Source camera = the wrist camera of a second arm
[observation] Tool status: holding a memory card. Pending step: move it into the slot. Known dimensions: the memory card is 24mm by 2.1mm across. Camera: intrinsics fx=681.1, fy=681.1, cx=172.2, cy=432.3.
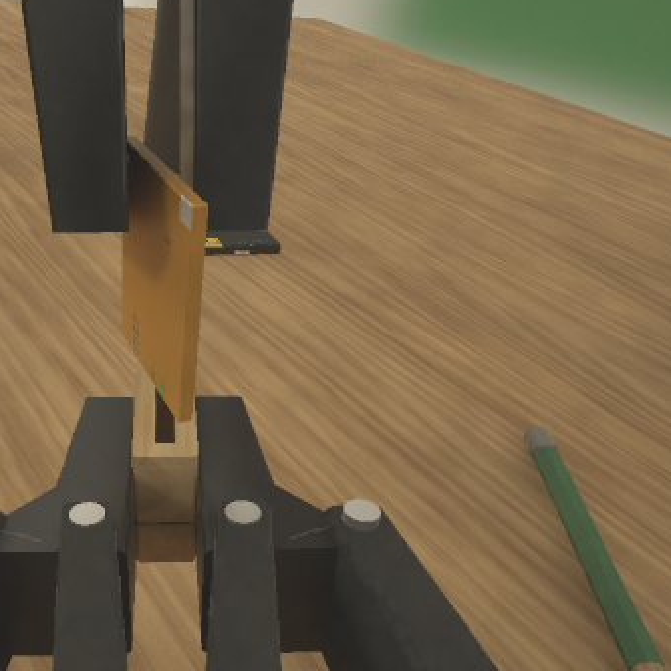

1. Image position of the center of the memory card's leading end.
(154, 375)
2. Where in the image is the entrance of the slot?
(164, 391)
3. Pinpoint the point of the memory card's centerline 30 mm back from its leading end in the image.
(160, 183)
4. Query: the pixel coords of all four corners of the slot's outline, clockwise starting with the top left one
(155, 348), (172, 348), (174, 441), (154, 441)
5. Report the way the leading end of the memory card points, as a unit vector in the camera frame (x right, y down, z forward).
[-0.04, 0.75, 0.66]
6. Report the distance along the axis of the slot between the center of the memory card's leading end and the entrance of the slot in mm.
4.0 mm
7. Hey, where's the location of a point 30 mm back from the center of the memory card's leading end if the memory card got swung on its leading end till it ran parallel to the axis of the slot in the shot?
(150, 180)
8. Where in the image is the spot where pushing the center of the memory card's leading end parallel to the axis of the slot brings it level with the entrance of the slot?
(154, 395)
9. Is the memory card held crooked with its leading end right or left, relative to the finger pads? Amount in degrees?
left, 1°
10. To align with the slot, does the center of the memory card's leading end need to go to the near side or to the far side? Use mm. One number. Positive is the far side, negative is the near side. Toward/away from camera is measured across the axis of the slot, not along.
1.3
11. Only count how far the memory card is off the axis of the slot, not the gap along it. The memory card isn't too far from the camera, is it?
No, it isn't.
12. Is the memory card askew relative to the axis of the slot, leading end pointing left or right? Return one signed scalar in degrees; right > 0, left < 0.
-2
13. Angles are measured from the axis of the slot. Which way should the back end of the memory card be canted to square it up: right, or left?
It should be canted left.
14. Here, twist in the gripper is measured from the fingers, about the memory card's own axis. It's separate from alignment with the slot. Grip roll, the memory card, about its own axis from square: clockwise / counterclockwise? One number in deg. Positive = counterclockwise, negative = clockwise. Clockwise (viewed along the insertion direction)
18
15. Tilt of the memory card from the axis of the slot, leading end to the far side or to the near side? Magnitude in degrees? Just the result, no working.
far side, 1°
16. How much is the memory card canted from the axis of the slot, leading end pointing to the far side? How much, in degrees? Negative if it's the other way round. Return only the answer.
1
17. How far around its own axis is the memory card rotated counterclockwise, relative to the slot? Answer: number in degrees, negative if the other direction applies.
22
